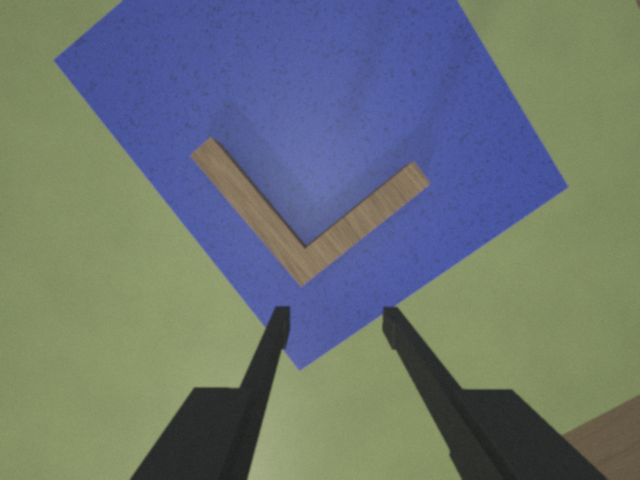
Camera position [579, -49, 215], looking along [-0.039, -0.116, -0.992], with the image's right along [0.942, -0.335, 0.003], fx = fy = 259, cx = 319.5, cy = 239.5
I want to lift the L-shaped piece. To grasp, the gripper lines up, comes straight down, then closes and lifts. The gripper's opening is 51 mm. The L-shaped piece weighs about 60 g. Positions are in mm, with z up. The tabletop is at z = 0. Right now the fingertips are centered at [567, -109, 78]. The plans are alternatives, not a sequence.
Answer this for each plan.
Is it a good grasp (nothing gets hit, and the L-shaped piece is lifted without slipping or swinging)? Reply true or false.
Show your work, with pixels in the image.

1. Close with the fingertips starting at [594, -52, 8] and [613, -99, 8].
Open fingertips: [338, 205] and [379, 252]
Their height above the table: 8 mm
Way in: clear.
The fingers overlap it by 12 mm from their tips.
Width at the pads: 21 mm
Once gripped, the pads press on it head-on.
Weight: about 60 g
Center of mass: [307, 215], 39 mm horizontally from the middle of where it's gripped
The pads can hold that.
Answer: true

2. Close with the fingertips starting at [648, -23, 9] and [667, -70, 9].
Open fingertips: [393, 145] and [434, 195]
Their height above the table: 9 mm
Way in: clear.
The fingers overlap it by 11 mm from their tips.
Width at the pads: 20 mm
Once gripped, the pads press on it head-on.
Weight: about 60 g
Center of mass: [307, 215], 89 mm horizontally from the middle of where it's gripped
The pads can hold that.
Answer: true
